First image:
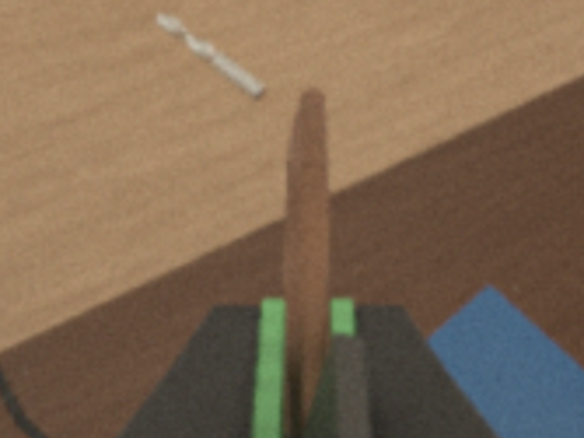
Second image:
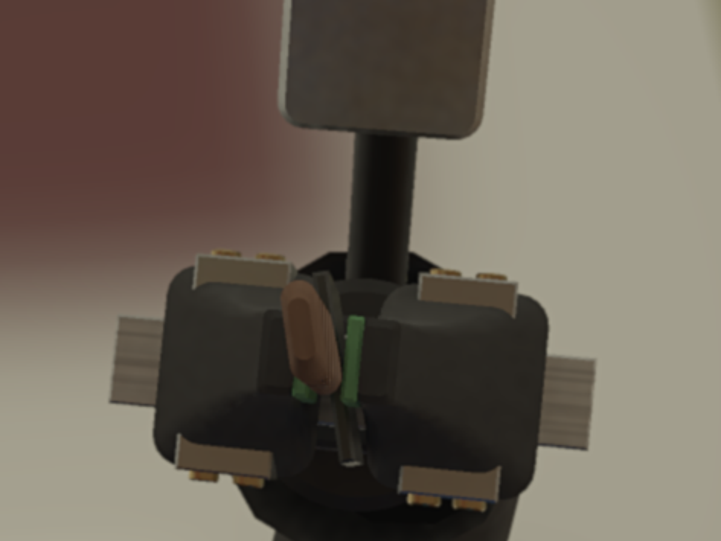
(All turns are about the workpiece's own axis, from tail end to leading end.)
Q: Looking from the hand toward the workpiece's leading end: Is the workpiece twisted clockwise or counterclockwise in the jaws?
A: Clockwise

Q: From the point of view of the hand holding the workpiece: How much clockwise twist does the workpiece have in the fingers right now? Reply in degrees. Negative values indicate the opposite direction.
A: 13.9

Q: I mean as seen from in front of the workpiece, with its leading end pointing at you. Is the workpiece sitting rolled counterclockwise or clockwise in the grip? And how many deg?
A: 13.9 deg counterclockwise

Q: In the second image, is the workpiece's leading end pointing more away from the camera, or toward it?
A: Toward
